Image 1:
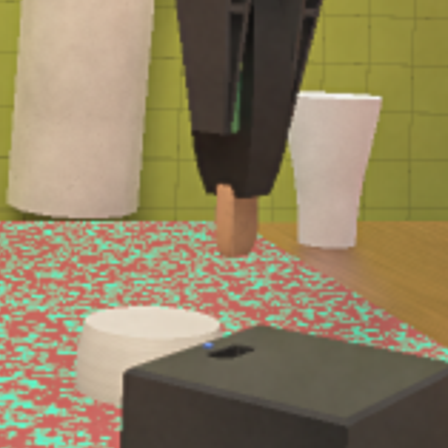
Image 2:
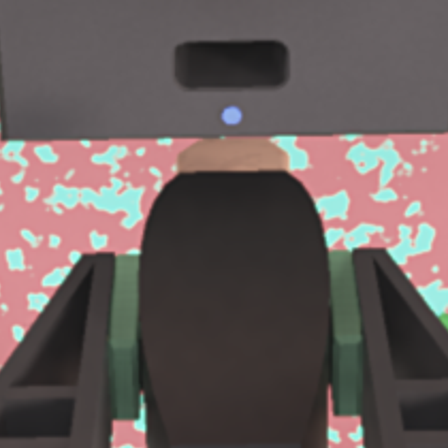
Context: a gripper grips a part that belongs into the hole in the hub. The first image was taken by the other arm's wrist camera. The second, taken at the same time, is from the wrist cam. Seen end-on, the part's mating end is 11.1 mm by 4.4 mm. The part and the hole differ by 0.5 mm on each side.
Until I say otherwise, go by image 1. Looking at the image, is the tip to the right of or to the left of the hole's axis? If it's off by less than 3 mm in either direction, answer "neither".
neither
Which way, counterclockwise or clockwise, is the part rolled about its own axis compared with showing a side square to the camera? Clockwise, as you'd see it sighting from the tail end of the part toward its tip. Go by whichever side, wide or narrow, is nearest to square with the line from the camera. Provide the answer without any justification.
clockwise
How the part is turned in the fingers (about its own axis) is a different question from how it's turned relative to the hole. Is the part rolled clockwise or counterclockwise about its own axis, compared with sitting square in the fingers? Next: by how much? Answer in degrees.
0.0°
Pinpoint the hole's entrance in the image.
(231, 351)
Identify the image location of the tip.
(235, 254)
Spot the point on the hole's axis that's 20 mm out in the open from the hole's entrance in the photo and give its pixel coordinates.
(235, 255)
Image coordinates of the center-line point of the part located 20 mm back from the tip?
(239, 159)
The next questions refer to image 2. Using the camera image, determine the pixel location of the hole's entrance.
(230, 65)
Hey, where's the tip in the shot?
(233, 152)
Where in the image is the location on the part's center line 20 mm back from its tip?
(234, 255)
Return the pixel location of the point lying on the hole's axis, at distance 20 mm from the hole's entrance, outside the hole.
(232, 152)
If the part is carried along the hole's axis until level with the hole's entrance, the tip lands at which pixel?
(231, 64)
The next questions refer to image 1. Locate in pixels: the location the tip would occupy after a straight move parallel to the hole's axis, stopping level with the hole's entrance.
(232, 351)
